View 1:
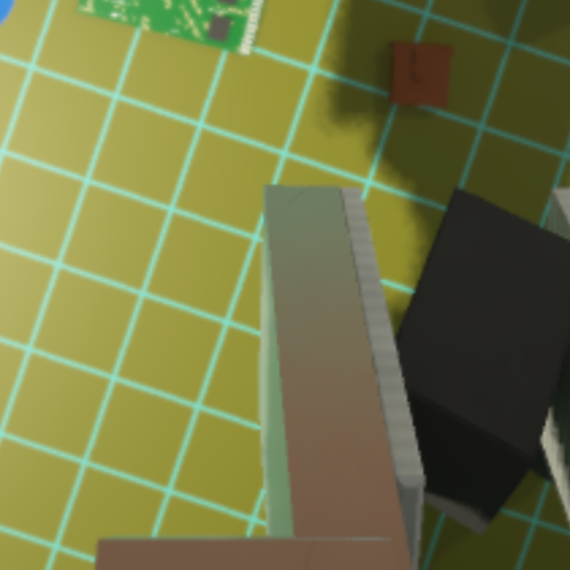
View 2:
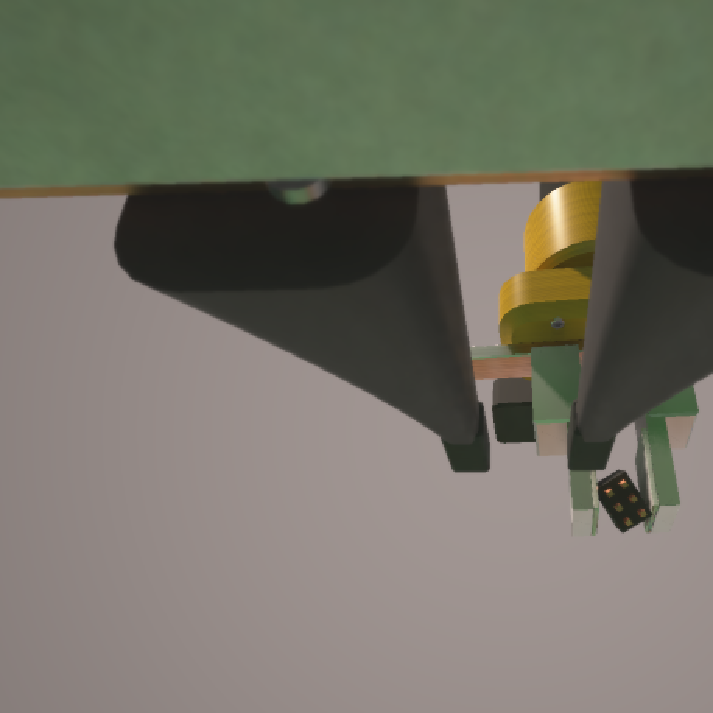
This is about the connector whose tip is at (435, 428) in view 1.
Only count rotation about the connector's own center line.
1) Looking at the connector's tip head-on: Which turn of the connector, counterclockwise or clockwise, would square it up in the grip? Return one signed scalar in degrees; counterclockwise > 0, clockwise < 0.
-29

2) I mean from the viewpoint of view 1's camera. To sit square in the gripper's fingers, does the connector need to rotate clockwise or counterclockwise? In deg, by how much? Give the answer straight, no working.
29° counterclockwise

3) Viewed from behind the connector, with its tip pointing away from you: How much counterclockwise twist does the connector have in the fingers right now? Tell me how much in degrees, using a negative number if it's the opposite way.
-29

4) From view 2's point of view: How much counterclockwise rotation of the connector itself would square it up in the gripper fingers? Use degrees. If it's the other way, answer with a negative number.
-29
